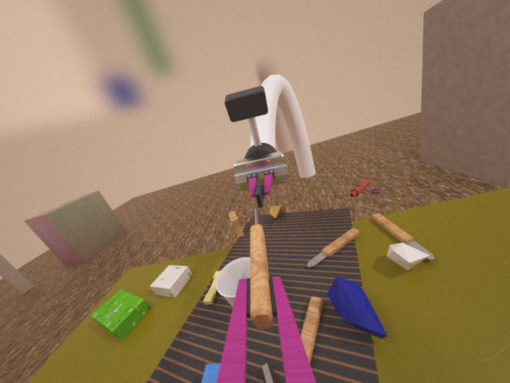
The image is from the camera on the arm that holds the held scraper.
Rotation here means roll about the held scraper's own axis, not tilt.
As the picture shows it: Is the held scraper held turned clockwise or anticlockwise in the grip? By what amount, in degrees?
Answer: 10 degrees anticlockwise
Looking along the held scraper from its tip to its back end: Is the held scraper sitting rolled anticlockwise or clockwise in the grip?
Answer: Clockwise
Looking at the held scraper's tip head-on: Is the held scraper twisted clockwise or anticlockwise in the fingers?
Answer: Clockwise
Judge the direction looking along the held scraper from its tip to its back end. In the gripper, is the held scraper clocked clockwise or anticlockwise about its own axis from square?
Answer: Clockwise
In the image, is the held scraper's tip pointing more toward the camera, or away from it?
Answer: Away
